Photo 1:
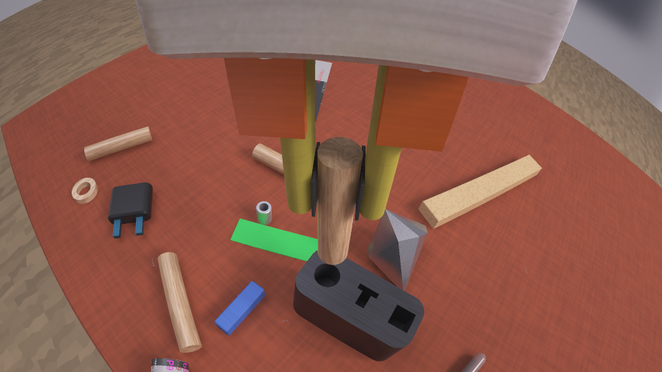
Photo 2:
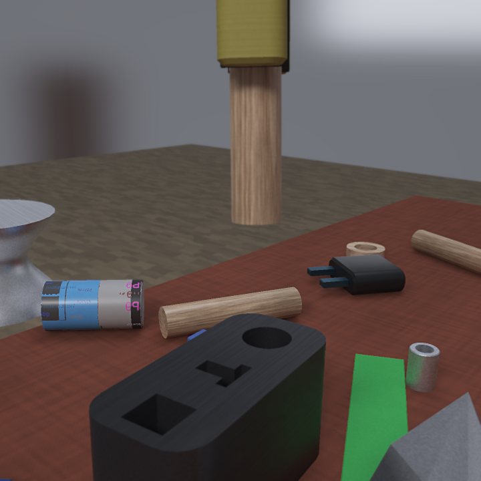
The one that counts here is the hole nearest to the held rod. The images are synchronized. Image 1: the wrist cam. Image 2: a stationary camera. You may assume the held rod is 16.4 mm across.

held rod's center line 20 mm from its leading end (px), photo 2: [256, 159]
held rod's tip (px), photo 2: [256, 220]
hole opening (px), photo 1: [327, 275]
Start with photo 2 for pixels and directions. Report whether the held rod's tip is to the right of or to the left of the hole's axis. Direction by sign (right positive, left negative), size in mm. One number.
-4.7
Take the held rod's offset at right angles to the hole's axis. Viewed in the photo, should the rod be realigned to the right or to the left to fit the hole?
Right
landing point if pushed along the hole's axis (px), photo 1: [324, 281]
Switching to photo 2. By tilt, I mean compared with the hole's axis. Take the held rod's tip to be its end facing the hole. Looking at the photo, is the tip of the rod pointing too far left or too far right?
It's pointing too far right.
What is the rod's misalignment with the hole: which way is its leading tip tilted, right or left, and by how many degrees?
Right, 2 degrees
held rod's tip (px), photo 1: [332, 251]
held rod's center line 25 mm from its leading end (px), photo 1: [334, 227]
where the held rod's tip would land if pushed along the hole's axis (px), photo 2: [253, 334]
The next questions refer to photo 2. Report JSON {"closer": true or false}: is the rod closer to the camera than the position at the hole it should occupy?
{"closer": false}
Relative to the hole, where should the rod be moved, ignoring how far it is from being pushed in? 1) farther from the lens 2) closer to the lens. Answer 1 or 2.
2
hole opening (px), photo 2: [266, 337]
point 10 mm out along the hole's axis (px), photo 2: [267, 310]
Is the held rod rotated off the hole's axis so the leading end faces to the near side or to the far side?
near side
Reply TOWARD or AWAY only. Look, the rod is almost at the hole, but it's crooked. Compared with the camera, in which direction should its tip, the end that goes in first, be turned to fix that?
AWAY
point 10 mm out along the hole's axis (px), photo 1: [329, 268]
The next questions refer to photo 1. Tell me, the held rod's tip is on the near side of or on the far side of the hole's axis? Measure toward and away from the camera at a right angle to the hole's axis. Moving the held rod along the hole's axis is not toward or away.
near side
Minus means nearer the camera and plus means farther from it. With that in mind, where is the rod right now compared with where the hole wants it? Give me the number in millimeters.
-5.0 mm
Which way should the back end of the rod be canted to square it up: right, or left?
It should be canted right.
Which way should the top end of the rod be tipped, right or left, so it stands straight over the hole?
It should be tipped right.
